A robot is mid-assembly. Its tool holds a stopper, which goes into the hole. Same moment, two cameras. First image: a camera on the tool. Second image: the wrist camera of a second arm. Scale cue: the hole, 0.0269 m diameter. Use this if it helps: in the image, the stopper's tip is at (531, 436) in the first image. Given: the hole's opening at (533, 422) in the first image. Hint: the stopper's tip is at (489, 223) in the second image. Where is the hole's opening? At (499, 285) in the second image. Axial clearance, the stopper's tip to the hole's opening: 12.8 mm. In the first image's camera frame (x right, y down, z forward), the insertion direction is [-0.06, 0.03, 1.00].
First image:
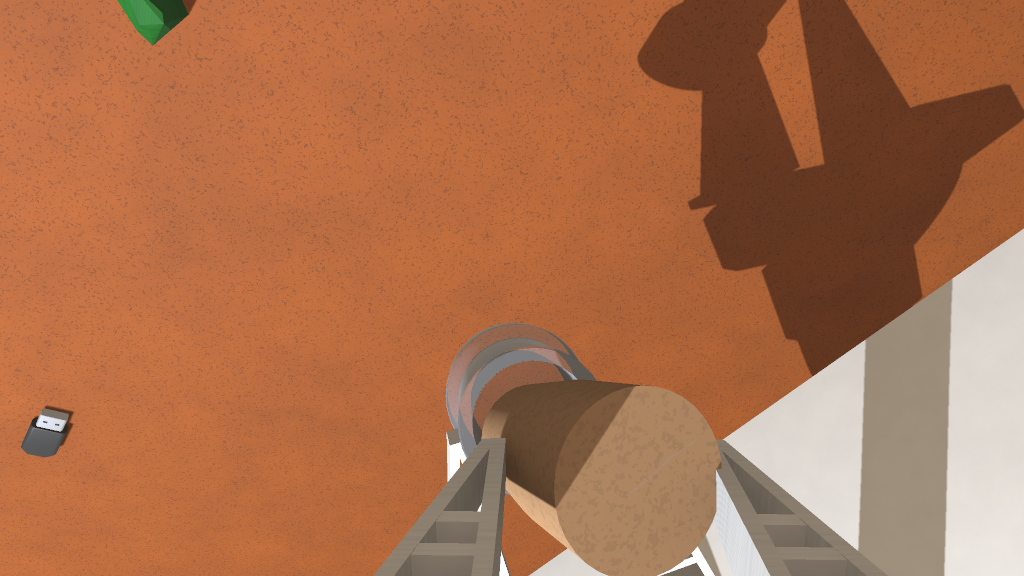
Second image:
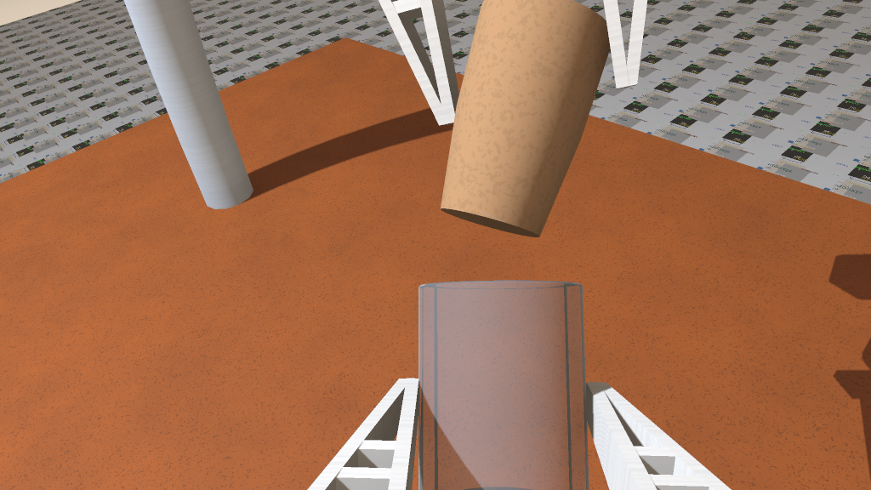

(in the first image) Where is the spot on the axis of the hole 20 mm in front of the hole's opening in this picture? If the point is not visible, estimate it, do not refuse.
(543, 438)
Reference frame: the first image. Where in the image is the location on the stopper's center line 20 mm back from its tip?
(574, 454)
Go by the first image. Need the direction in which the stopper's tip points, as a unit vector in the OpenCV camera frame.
[-0.35, 0.04, 0.94]
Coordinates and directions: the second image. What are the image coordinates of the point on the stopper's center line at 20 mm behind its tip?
(515, 130)
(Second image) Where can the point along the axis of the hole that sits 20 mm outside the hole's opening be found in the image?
(498, 189)
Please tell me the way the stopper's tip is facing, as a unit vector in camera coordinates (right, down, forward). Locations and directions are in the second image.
[-0.28, 0.96, -0.03]
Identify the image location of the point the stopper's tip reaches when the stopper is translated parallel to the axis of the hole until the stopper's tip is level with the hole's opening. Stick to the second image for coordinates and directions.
(490, 285)
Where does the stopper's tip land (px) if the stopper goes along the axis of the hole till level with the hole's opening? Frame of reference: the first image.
(526, 426)
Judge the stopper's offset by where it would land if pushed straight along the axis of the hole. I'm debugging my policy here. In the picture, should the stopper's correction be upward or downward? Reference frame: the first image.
Upward
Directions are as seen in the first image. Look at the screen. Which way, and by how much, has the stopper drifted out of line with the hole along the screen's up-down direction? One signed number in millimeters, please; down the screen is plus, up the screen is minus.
+1.0 mm
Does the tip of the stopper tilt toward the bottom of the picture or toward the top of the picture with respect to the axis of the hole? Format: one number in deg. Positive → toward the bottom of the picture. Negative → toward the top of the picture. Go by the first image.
1
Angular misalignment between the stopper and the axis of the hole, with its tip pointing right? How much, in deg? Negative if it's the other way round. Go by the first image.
-17
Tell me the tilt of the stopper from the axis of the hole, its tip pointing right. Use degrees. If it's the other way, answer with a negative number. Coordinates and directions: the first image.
-17
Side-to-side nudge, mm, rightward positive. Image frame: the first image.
1.7 mm
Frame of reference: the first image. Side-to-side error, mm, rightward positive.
-1.7 mm
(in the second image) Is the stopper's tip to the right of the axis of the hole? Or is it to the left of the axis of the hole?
left
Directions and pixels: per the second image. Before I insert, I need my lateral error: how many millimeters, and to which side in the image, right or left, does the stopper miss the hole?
1.9 mm, left
